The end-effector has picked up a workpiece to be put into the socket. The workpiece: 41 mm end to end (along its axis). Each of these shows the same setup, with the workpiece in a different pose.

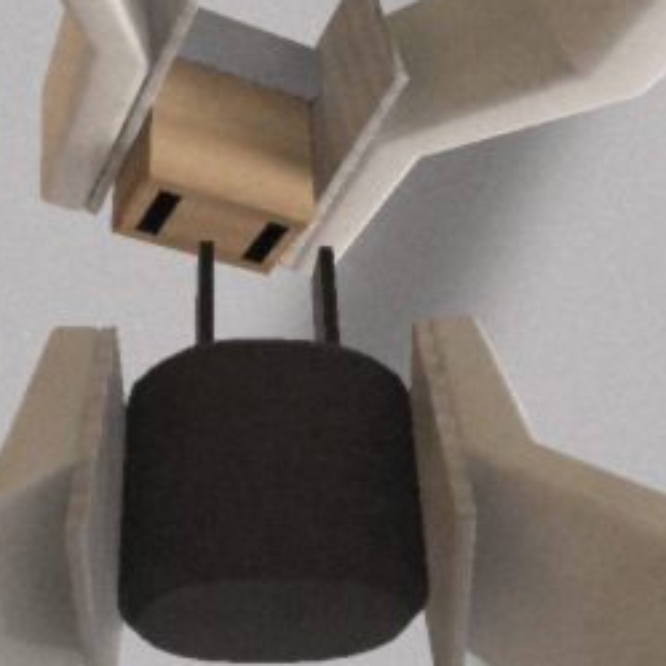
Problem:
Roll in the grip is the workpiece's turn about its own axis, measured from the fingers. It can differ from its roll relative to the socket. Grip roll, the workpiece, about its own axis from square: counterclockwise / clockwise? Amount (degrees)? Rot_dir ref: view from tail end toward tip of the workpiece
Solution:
7° clockwise
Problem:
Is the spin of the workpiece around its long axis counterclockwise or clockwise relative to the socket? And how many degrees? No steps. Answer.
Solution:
20° counterclockwise
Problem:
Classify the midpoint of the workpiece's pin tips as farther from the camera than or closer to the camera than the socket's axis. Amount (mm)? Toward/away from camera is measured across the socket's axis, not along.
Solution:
0.8 mm farther
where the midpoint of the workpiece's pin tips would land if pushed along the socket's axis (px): (263, 232)
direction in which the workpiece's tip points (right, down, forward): [-0.04, -0.82, 0.57]

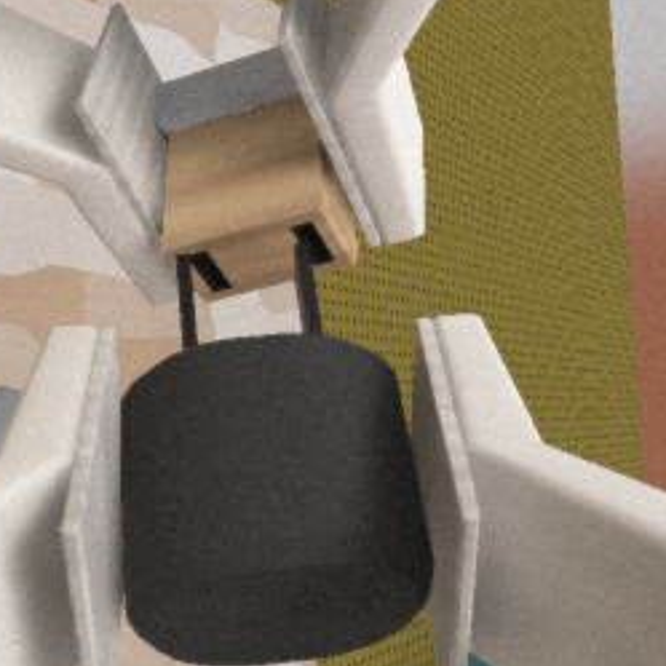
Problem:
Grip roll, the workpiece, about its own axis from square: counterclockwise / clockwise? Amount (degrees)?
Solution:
0°
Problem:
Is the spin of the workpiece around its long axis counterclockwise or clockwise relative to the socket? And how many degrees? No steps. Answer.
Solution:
22° clockwise
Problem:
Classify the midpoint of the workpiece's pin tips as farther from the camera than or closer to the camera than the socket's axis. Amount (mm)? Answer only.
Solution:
3.7 mm closer
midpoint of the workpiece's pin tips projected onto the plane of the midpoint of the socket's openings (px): (243, 237)
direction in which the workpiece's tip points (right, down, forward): [-0.12, -0.79, 0.61]

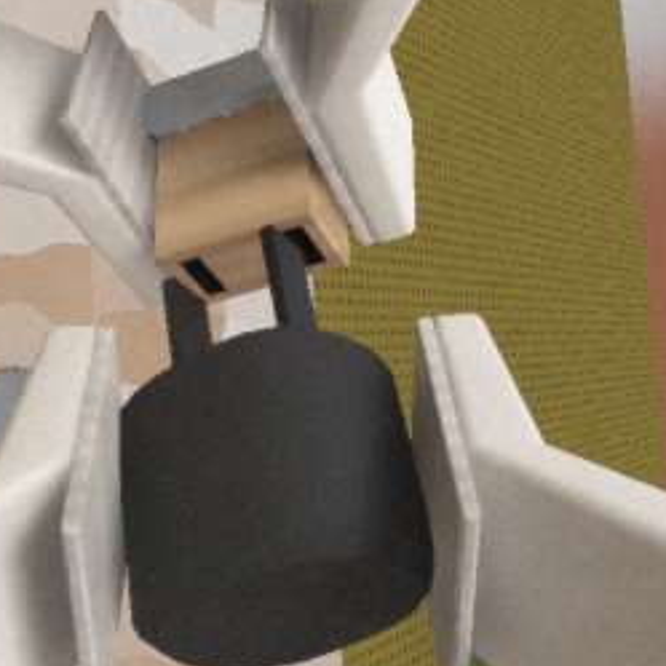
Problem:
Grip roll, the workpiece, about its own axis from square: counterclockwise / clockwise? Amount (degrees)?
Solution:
32° counterclockwise
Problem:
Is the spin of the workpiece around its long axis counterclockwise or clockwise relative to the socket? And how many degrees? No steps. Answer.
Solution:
8° counterclockwise
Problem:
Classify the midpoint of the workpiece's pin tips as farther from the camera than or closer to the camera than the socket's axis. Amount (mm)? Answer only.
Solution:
5.2 mm closer
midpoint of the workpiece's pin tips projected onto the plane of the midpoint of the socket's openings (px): (230, 234)
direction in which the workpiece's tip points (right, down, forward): [-0.17, -0.79, 0.59]

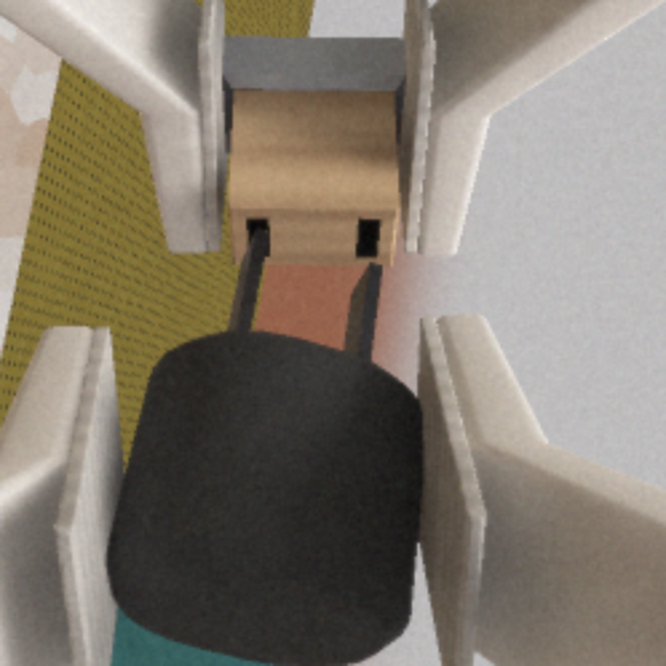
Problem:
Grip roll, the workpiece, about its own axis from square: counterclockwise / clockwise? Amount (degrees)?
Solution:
16° clockwise
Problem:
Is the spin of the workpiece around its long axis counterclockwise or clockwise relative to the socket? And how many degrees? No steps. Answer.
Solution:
16° clockwise
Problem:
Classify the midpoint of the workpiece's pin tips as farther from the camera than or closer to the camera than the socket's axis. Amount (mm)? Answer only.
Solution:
6.0 mm closer
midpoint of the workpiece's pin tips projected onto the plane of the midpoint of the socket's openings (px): (312, 205)
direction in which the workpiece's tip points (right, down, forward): [0.14, -0.80, 0.58]

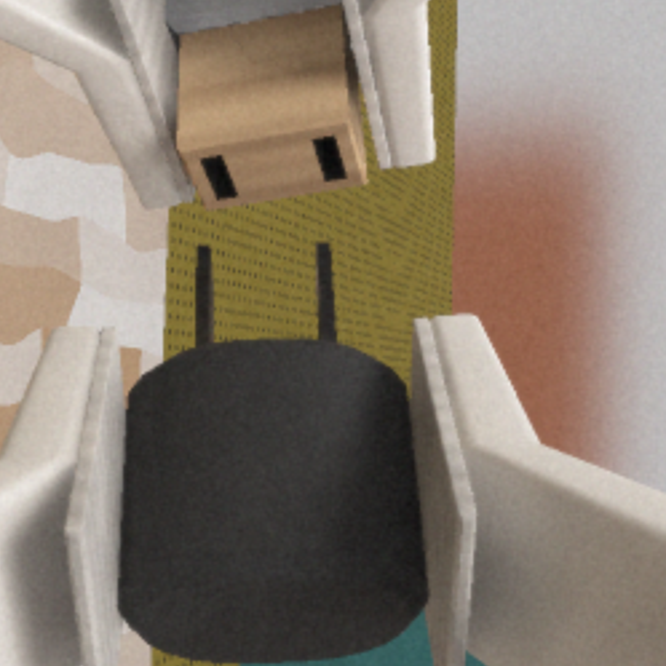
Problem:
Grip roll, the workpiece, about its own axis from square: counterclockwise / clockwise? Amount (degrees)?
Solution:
0°
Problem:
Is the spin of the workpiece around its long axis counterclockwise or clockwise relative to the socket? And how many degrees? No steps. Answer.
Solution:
13° clockwise
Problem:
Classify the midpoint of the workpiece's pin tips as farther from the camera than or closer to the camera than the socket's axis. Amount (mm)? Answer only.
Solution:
2.1 mm farther
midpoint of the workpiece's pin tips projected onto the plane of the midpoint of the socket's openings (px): (262, 181)
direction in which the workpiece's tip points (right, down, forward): [-0.04, -0.82, 0.57]

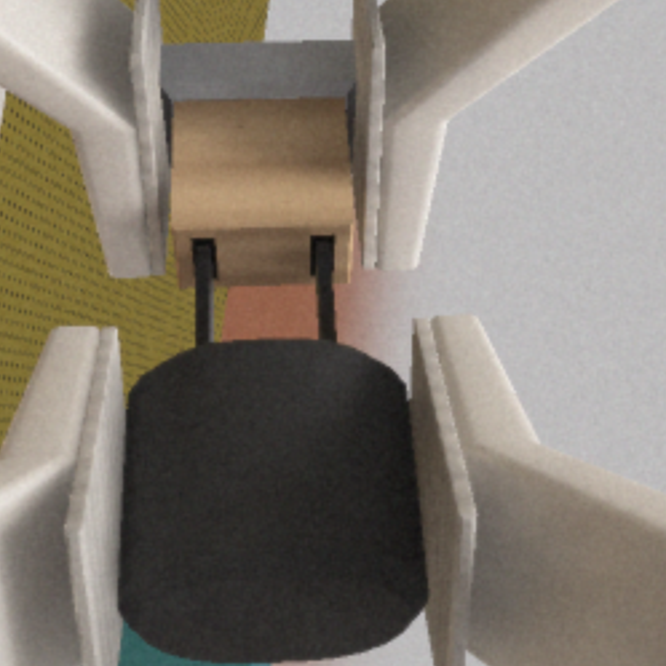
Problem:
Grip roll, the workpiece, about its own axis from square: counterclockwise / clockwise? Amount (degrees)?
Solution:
0°
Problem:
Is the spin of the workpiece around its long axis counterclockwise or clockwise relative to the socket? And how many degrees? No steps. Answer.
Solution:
0°
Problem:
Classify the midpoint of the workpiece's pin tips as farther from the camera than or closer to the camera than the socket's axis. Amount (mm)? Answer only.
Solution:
0.0 mm
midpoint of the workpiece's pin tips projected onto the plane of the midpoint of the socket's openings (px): (263, 257)
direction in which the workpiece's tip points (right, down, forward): [-0.04, -0.82, 0.57]

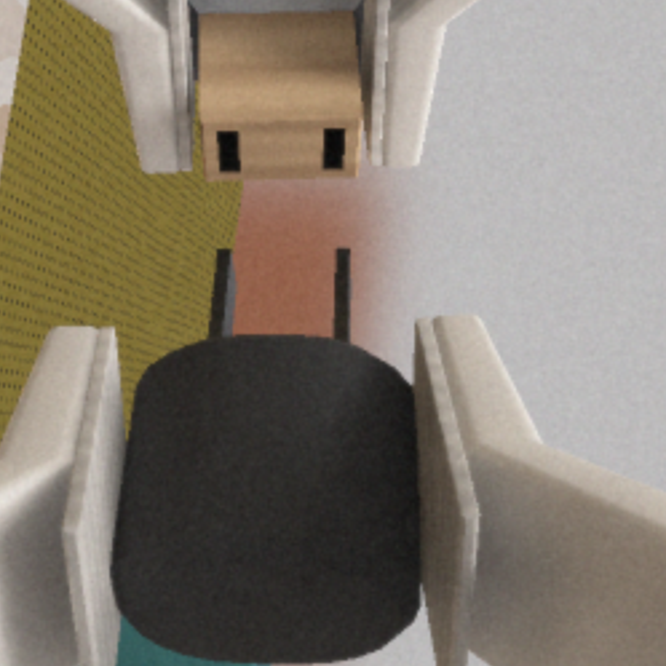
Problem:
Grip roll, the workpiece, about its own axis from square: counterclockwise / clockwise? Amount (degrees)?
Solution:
4° counterclockwise
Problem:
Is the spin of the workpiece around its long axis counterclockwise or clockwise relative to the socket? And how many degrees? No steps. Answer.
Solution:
4° counterclockwise
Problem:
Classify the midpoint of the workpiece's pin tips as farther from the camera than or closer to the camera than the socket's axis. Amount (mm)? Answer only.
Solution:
4.0 mm closer
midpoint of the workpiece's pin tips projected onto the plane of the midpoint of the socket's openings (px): (279, 128)
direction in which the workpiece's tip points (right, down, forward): [0.04, -0.78, 0.62]

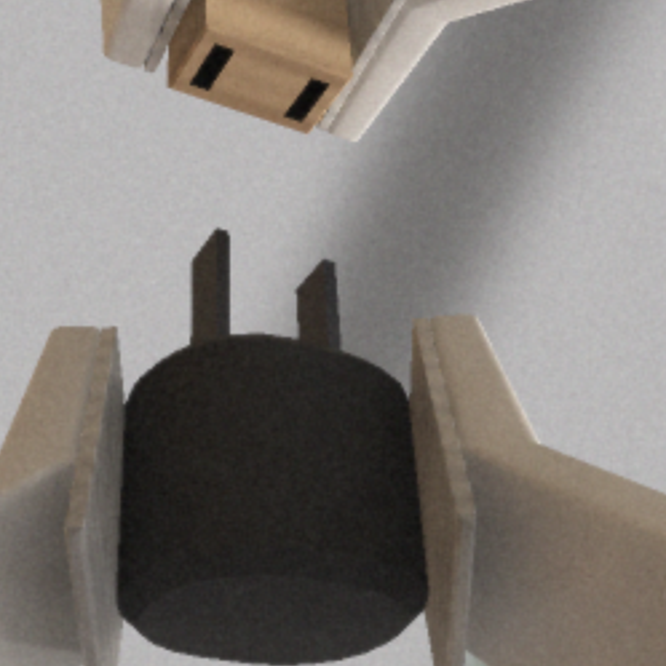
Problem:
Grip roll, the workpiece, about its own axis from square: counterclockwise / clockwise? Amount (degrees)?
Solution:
28° clockwise
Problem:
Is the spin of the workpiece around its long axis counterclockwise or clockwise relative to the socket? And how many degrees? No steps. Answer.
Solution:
0°
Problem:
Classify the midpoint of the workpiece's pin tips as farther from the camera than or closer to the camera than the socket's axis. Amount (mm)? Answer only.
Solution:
0.4 mm farther
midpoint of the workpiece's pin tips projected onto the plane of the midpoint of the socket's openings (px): (258, 86)
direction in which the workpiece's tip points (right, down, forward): [-0.04, -0.82, 0.57]
